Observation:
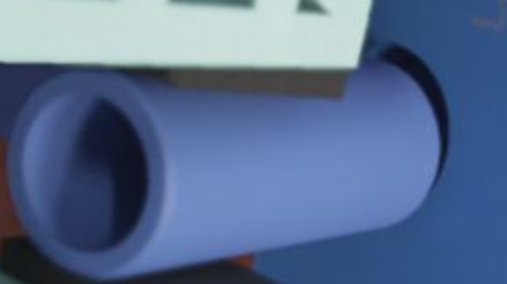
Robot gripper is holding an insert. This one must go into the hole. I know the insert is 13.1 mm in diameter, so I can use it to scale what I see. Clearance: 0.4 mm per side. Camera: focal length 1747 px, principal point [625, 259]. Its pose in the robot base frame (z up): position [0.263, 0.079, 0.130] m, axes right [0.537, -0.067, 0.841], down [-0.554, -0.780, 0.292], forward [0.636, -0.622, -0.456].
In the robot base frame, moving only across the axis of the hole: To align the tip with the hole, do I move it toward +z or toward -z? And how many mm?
-z, 0.7 mm
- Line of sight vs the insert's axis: 33°
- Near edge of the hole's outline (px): [450, 129]
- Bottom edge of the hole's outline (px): [378, 218]
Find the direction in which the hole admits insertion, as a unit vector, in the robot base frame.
[0.85, -0.52, 0.00]
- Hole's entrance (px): [376, 130]
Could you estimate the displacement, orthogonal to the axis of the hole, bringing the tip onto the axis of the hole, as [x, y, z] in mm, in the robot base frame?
[0.5, 0.8, -0.7]
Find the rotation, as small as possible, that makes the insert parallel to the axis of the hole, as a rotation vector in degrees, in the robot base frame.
[-3, -5, -2]
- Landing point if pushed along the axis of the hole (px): [381, 143]
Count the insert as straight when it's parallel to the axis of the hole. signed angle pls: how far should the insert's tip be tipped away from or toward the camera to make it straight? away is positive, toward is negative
-5°
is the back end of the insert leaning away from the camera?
no
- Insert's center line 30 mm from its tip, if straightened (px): [60, 146]
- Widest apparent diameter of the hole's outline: 178 px
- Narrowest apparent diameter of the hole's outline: 142 px
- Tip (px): [364, 143]
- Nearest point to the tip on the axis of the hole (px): [360, 130]
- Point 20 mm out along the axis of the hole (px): [194, 129]
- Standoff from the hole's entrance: 2.1 mm
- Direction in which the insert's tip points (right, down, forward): [0.42, -0.12, 0.90]
